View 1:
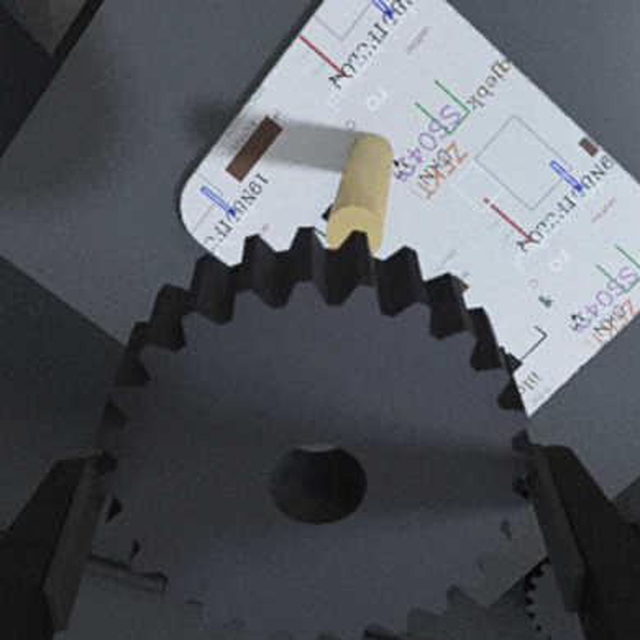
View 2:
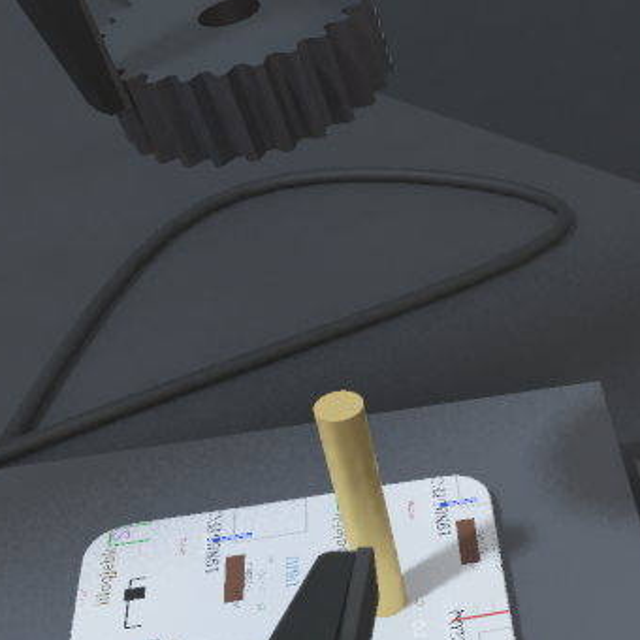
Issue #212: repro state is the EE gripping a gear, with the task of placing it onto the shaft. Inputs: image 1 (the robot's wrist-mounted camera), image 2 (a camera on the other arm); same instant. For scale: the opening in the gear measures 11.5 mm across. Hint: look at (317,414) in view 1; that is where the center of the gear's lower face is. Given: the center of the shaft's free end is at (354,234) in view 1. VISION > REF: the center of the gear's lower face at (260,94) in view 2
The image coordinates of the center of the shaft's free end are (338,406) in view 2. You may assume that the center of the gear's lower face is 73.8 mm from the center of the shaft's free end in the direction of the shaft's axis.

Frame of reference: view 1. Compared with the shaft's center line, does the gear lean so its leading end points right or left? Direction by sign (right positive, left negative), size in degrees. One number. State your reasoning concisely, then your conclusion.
Leading end at (317,414)
10 mm back along its center line: (317,456)
If it were straight, that would be at (309,452)
The difference has a component of 9.3 px right
At about 8.27 px/mm, that's 9.3 / 8.27 = 1.1 mm
Its rear end leans asin(1.1 / 10) = 6° that way, so its leading end points left
Answer: -6
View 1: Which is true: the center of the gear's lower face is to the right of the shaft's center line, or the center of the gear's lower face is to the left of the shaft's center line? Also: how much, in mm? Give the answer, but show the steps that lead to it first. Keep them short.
Leading end at (317,414), shaft at (354,234)
Gap along the axis ≈ 73.8 mm
Pushed straight on, it lands at (354,238)
Its miss has a component of 1.1 px right
Scale that way ≈ 5.19 px/mm
Offset = 1.1 / 5.19 = 0.2 mm
Answer: right, 0.2 mm
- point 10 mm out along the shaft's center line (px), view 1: (350,251)
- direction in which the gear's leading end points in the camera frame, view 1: [-0.06, -0.53, 0.84]
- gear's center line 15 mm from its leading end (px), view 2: (231,17)
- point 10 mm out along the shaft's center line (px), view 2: (329,370)
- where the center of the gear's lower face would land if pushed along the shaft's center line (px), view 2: (335,404)
